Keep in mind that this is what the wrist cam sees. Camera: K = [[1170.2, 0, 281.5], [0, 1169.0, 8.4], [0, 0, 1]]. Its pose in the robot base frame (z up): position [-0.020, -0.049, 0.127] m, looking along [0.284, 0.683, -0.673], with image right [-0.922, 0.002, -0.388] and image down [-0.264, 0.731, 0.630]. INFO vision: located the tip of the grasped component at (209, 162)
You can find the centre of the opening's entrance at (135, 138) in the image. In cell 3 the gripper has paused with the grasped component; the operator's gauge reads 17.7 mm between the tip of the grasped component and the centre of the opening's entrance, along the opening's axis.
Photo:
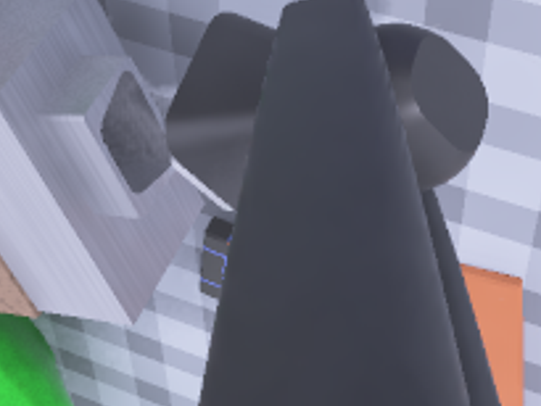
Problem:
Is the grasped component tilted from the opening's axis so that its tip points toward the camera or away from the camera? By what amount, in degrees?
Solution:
Away, 15°
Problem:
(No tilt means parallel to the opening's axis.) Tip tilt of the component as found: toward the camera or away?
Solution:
As found, the tip is tilted 15° away from the camera.
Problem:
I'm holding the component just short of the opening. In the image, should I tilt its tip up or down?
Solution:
Up
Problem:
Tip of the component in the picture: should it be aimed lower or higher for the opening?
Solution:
higher
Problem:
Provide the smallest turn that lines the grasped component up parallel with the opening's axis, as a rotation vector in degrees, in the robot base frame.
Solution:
[0, 0, -20]
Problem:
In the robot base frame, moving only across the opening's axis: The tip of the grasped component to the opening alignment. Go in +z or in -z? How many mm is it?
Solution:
-z, 6 mm
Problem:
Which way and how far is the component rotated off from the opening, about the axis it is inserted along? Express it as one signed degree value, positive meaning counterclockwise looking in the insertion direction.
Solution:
+8°
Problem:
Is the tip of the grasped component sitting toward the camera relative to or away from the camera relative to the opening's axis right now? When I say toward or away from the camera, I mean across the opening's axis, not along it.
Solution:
Toward
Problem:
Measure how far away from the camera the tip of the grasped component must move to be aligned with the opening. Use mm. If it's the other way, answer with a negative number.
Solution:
5
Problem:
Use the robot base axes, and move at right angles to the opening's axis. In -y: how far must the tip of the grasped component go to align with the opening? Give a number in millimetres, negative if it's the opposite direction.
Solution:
-2
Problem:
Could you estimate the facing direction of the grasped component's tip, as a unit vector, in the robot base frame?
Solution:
[0.76, 0.65, -0.01]
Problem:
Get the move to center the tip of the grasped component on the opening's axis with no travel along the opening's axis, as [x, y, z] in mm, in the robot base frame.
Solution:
[-0.7, 1.8, -5.7]
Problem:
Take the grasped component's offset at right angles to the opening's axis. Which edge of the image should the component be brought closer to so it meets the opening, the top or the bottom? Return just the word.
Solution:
top
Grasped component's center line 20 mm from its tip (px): (308, 133)
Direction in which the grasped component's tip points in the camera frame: [-0.69, 0.27, 0.67]
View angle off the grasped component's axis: 43°
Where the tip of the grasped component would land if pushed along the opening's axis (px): (112, 155)
